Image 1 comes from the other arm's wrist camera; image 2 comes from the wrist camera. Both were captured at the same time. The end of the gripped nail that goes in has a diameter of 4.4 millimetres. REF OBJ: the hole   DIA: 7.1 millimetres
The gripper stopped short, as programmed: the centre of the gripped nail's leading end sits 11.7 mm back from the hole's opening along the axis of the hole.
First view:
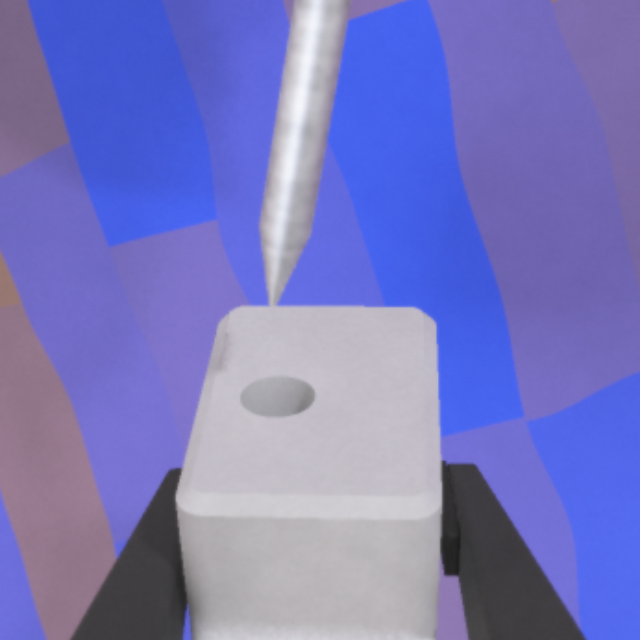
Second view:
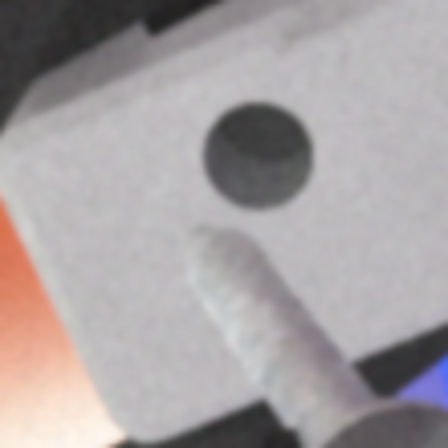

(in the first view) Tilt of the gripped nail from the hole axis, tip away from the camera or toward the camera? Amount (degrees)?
13 degrees toward
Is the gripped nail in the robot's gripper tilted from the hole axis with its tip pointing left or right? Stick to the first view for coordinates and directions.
left
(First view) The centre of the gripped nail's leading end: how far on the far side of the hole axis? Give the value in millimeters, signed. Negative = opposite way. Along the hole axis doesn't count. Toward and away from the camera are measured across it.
-3
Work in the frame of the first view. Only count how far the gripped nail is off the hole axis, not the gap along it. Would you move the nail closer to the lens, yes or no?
No
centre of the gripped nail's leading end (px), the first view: (272, 305)
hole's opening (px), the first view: (277, 396)
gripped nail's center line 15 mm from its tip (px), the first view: (301, 129)
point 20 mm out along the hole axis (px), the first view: (267, 197)
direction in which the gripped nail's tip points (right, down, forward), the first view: [-0.16, 0.91, 0.37]
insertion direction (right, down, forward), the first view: [0.04, 0.82, 0.57]
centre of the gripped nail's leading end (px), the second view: (197, 229)
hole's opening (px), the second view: (258, 156)
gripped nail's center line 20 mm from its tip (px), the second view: (283, 347)
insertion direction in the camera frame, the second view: [0.01, -0.28, 0.96]
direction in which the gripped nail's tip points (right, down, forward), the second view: [-0.28, -0.34, 0.90]
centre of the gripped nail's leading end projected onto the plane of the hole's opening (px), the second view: (210, 182)
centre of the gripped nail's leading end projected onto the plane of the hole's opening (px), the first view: (278, 417)
